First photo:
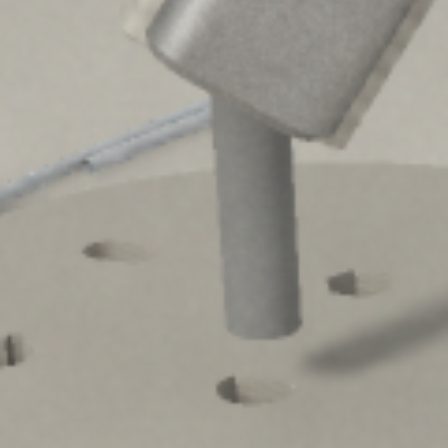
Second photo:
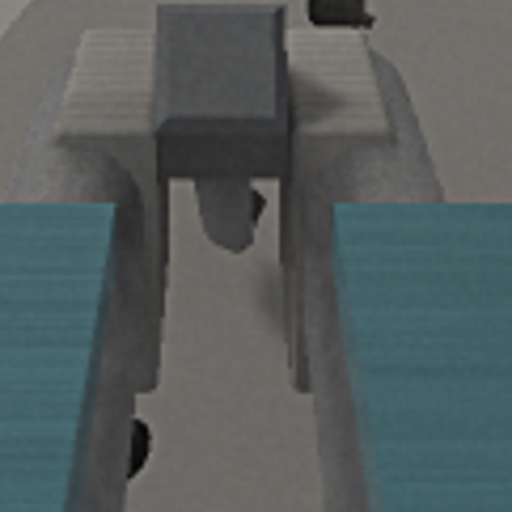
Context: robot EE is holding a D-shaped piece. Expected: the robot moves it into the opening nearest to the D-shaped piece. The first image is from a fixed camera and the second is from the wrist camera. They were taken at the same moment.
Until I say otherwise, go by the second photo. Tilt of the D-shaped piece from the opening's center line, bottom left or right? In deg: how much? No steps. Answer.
Right, 1 deg
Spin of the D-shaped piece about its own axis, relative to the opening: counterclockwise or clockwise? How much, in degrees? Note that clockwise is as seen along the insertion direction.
Counterclockwise, 25 deg
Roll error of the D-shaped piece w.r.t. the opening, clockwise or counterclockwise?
Counterclockwise
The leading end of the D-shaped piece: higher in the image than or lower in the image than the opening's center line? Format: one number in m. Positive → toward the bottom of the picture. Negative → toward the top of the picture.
0.0013
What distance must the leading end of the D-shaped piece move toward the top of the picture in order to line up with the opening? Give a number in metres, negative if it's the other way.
0.0013
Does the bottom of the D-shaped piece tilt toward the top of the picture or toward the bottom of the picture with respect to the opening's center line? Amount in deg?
Up, 1 deg
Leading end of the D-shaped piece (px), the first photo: (263, 324)
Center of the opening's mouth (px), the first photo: (255, 388)
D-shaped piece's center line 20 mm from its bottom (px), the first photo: (252, 133)
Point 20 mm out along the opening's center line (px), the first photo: (241, 200)
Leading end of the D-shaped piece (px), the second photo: (233, 216)
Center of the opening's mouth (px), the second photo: (237, 217)
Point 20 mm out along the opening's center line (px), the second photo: (239, 178)
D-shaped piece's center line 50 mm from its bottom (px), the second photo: (223, 101)
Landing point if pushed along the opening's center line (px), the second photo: (233, 228)
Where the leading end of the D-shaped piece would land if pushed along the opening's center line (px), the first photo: (268, 389)
